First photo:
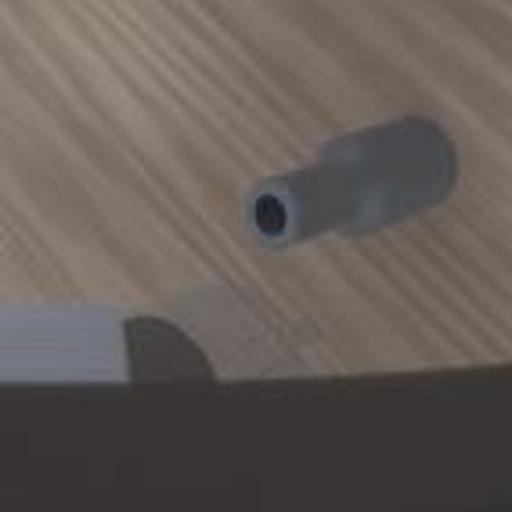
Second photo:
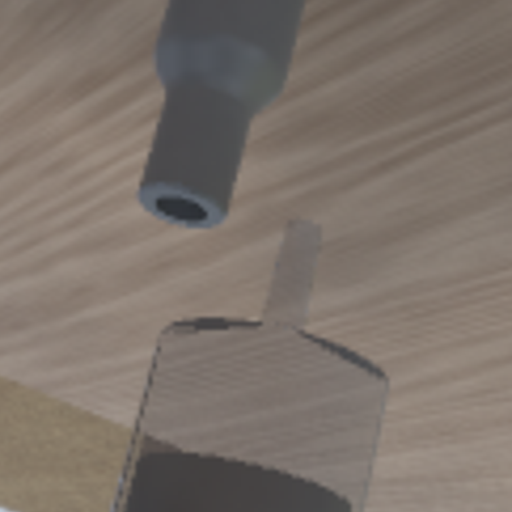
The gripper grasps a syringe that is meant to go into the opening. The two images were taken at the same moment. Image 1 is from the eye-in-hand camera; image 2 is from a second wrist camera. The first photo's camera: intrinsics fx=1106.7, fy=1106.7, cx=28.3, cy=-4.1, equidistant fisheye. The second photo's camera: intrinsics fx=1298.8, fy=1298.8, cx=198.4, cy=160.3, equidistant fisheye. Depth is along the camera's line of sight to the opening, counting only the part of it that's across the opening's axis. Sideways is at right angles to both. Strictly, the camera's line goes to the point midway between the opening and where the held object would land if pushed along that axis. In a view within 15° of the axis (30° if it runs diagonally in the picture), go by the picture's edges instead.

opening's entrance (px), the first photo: (269, 215)
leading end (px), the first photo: (310, 332)
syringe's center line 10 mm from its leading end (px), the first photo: (253, 358)
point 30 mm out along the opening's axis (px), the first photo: (79, 278)
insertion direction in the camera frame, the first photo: [0.79, -0.08, 0.61]
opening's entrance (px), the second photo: (181, 209)
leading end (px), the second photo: (304, 227)
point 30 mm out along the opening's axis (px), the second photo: (99, 510)
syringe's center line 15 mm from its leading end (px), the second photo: (268, 386)
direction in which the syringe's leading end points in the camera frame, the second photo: [0.24, -0.87, 0.44]
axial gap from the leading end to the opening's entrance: 3 mm
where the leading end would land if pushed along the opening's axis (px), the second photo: (311, 197)
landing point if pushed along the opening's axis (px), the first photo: (325, 324)

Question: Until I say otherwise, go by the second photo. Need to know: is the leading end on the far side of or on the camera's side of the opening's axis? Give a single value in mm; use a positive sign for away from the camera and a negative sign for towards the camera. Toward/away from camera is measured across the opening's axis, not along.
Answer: -9

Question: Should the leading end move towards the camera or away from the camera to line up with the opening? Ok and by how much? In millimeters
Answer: 9 mm away

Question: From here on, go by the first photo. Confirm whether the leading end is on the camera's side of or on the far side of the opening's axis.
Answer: camera's side

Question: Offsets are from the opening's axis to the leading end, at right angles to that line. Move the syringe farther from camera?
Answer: Yes
